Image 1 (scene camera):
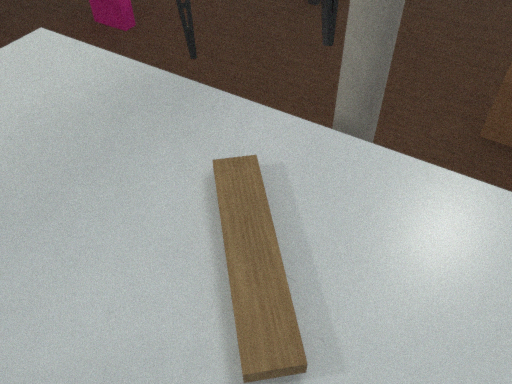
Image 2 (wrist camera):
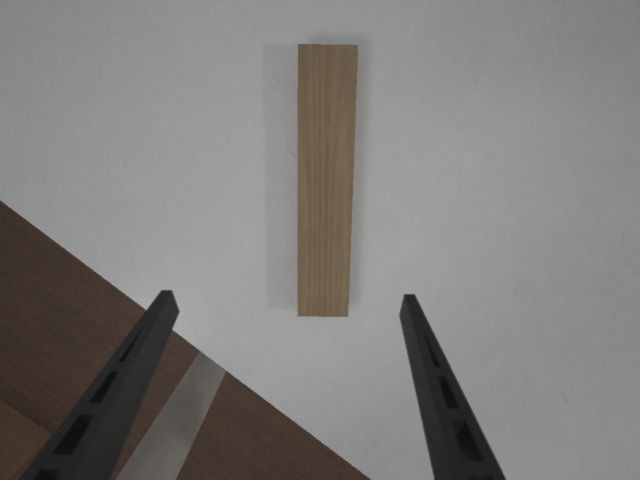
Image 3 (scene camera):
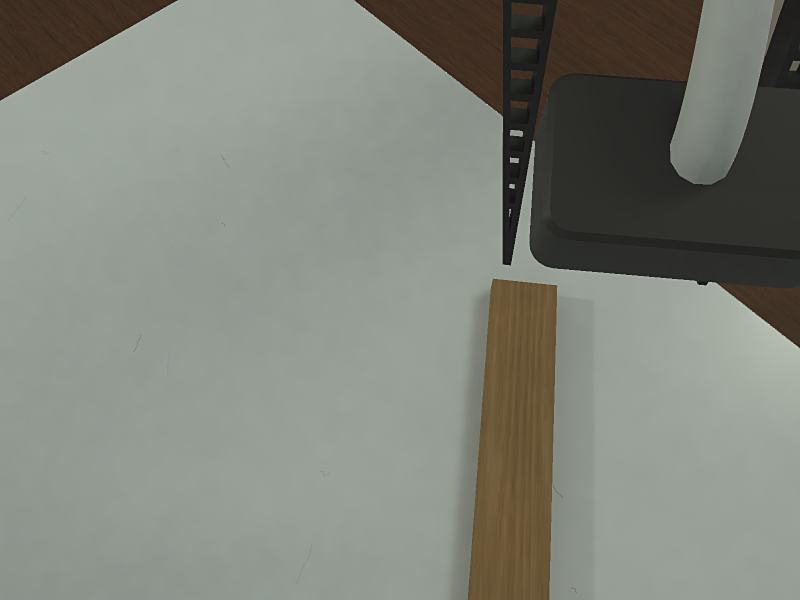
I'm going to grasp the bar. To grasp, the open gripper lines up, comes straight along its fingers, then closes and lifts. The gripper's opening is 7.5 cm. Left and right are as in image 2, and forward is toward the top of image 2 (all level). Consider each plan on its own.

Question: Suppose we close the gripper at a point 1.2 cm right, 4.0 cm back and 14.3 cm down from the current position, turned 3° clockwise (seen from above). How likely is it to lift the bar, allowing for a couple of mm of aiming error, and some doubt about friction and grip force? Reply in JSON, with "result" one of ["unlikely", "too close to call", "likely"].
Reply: {"result": "too close to call"}

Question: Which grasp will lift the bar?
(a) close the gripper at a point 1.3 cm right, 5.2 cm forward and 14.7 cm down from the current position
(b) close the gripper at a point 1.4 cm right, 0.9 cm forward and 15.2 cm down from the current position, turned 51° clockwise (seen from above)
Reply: (a)

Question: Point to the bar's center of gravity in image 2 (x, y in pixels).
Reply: (325, 191)

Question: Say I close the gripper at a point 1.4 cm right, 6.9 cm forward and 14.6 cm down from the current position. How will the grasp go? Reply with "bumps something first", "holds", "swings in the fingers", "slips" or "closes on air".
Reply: holds

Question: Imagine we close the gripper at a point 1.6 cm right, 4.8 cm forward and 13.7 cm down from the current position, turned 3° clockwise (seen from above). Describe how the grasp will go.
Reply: The fingers miss it, and close on air.

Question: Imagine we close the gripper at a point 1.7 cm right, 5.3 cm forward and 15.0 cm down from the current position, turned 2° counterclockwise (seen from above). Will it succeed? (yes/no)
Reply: yes
